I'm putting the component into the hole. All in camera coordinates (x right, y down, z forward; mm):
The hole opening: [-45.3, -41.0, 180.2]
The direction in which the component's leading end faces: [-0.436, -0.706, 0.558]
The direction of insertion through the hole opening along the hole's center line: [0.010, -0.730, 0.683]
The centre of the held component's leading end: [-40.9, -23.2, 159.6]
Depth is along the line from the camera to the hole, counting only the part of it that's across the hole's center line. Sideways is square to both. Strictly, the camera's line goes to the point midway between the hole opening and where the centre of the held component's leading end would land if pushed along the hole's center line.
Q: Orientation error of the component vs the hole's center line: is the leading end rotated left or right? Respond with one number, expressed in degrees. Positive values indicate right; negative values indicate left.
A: -25.9

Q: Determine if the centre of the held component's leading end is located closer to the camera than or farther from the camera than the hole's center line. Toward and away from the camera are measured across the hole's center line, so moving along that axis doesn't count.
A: Closer

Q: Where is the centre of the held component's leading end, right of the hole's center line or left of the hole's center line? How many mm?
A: Right, 3 mm
